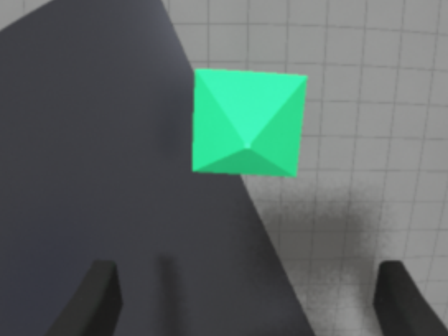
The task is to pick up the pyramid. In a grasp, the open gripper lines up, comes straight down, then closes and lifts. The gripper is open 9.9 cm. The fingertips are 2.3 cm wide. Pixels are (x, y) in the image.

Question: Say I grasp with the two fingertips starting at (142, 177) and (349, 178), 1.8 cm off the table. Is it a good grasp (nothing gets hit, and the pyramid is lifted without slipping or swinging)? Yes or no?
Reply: No
